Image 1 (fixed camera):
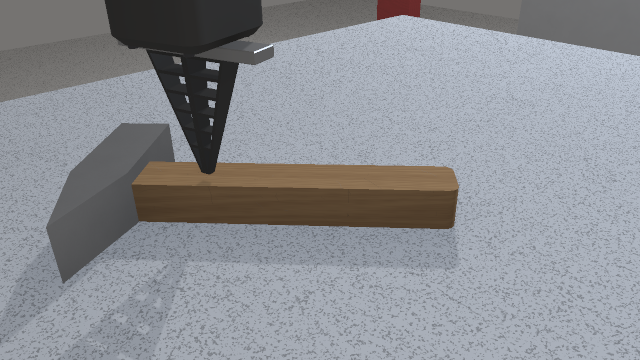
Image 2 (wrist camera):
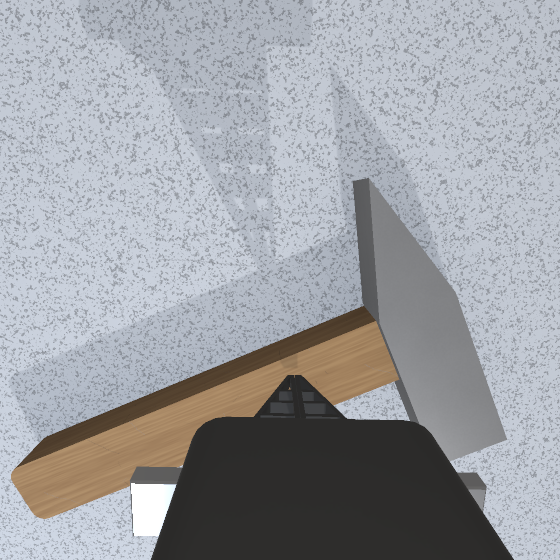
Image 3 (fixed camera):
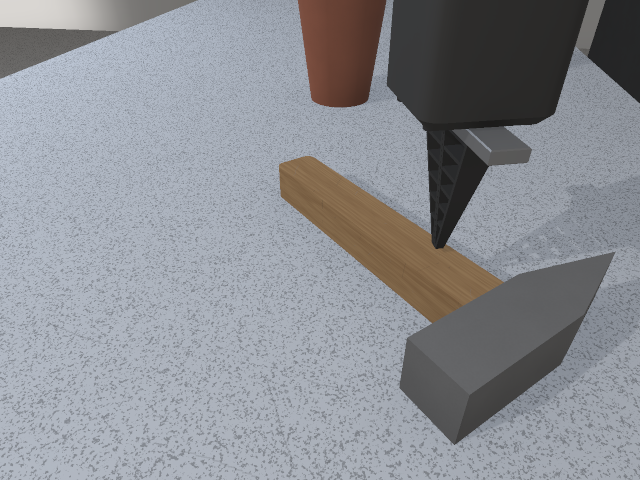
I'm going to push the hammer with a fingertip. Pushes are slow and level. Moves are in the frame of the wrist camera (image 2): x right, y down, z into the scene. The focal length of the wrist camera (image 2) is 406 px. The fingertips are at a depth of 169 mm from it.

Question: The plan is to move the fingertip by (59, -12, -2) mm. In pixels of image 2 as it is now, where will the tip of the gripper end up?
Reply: (437, 351)

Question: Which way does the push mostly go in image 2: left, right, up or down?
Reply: right

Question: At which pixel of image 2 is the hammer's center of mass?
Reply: (400, 345)

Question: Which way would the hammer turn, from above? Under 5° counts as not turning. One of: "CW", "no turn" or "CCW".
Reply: no turn

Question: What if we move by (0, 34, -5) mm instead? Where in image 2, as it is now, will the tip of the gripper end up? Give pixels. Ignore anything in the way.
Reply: (294, 467)

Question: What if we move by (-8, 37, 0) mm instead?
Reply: (274, 469)

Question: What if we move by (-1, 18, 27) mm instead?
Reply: (290, 404)

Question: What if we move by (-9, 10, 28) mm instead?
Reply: (274, 385)

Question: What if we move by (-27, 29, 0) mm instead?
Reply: (229, 448)

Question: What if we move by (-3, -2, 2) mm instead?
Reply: (286, 373)
